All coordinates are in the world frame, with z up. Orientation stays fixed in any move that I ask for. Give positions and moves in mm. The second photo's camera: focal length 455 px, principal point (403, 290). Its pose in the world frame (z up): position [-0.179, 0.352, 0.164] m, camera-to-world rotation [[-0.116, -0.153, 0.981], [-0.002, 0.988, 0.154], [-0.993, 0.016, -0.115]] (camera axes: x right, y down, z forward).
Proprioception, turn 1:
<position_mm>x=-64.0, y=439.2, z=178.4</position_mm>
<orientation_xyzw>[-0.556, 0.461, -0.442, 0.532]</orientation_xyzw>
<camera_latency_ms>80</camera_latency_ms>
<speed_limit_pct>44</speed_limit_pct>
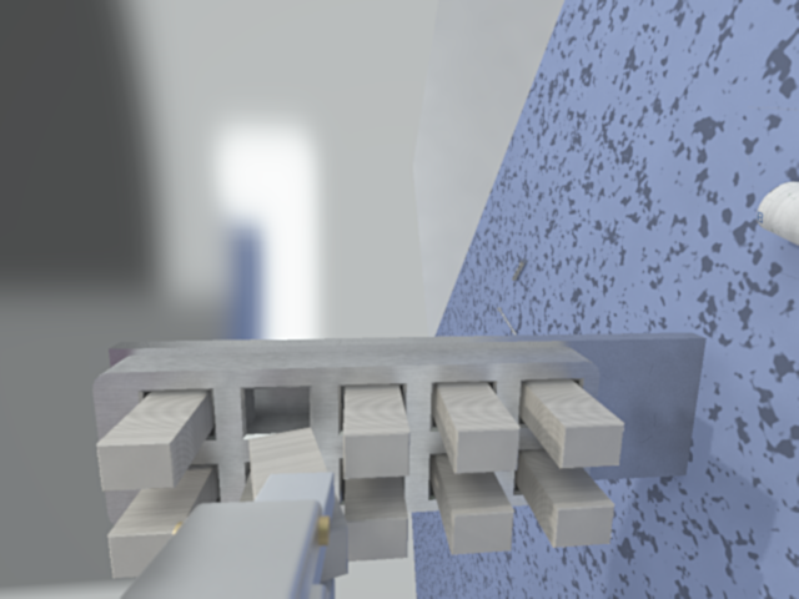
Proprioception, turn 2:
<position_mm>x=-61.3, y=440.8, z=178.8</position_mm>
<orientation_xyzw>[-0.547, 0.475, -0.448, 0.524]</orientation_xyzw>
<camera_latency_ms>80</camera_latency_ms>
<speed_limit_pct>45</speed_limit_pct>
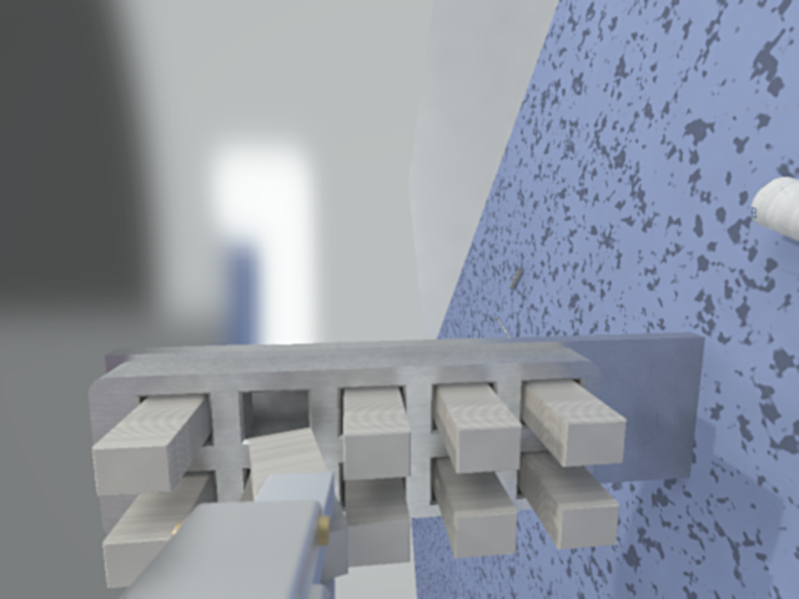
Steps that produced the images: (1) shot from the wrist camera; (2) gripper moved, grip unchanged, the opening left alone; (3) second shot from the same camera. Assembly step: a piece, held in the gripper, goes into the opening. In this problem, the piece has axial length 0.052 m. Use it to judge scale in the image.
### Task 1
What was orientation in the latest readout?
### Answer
[-0.547, 0.475, -0.448, 0.524]
